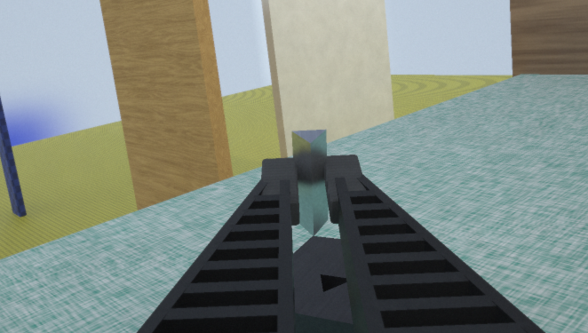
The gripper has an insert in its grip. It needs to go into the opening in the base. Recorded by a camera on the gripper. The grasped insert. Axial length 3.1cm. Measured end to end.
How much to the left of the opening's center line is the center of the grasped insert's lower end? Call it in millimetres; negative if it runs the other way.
4.3

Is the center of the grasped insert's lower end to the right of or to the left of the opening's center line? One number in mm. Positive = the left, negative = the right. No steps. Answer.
4.3

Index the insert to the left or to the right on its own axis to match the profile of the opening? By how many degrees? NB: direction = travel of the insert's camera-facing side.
left, 28.5°

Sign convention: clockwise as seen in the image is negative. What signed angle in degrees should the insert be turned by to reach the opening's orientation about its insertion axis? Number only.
-28.5

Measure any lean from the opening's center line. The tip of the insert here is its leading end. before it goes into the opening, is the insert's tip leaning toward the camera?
no

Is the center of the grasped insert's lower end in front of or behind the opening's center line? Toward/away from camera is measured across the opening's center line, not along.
in front

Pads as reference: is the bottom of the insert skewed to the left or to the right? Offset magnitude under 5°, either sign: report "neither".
neither
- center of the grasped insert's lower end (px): (312, 225)
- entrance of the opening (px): (332, 281)
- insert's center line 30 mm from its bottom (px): (309, 138)
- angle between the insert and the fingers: 90.0°
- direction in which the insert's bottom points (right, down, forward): [0.05, 0.91, 0.40]
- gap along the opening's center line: 24.1 mm
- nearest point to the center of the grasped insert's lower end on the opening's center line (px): (325, 214)
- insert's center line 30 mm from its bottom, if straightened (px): (302, 132)
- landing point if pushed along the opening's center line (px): (320, 295)
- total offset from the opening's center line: 9.4 mm
